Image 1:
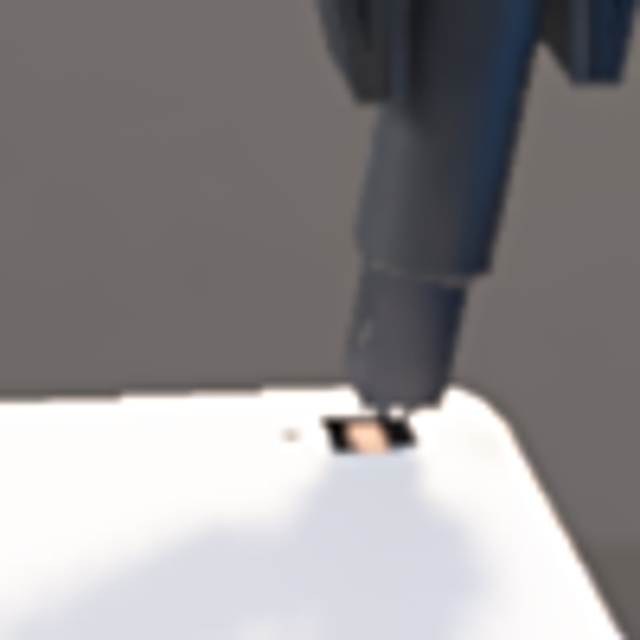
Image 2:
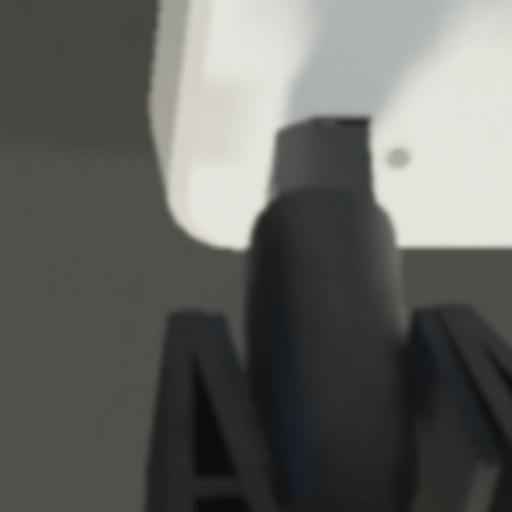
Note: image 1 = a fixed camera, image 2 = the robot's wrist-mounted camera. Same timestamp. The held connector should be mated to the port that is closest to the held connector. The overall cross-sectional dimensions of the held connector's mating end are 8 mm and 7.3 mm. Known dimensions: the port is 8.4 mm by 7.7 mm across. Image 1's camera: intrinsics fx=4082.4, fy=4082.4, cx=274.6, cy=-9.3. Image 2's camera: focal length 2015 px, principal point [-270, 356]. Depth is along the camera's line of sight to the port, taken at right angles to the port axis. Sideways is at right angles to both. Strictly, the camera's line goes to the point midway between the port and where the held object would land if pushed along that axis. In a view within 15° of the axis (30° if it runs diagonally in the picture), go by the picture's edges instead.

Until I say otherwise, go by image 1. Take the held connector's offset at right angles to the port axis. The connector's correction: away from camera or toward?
Away from the camera.
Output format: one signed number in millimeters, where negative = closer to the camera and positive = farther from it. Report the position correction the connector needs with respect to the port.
2.2
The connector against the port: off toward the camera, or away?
toward the camera
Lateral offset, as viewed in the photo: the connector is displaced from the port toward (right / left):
Right
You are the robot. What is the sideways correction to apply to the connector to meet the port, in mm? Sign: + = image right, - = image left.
-1.7 mm
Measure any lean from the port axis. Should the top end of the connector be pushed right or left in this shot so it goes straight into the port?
Left.
